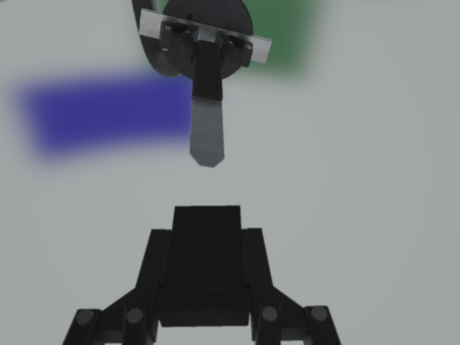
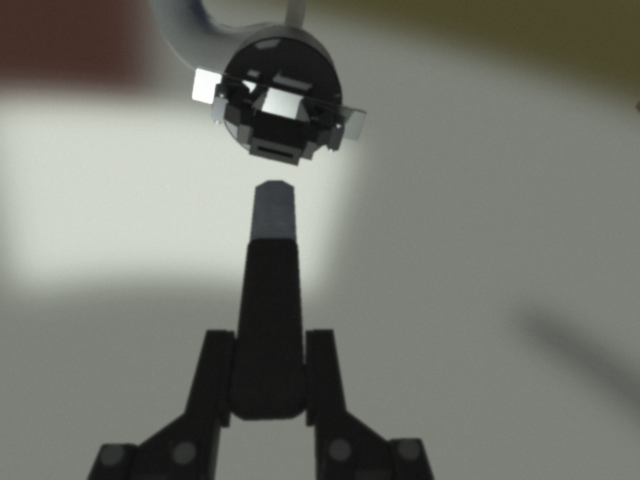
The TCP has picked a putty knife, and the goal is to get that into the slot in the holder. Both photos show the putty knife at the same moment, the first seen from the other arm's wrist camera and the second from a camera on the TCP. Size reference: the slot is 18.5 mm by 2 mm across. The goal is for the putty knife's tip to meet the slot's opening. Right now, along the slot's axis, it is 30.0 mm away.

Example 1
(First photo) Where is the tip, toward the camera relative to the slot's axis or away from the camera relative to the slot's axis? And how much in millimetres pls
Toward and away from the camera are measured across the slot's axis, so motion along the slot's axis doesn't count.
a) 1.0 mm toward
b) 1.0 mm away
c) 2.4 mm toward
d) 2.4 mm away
d
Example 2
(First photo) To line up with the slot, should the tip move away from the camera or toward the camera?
Toward
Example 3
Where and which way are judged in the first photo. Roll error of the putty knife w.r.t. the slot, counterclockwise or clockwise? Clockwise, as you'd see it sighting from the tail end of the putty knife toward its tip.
Counterclockwise
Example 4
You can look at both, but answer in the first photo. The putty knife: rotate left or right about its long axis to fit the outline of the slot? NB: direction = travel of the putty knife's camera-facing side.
Left
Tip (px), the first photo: (206, 167)
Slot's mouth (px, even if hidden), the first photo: (208, 212)
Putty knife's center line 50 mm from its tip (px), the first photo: (207, 108)
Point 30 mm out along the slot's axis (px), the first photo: (210, 163)
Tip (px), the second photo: (275, 180)
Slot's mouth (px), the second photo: (275, 152)
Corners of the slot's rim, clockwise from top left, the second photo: (258, 145), (293, 154), (292, 158), (257, 149)
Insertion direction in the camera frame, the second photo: [-0.04, -0.52, 0.86]
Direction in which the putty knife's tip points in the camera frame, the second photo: [-0.07, -0.52, 0.85]
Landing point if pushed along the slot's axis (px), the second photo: (277, 156)
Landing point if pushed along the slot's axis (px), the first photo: (204, 216)
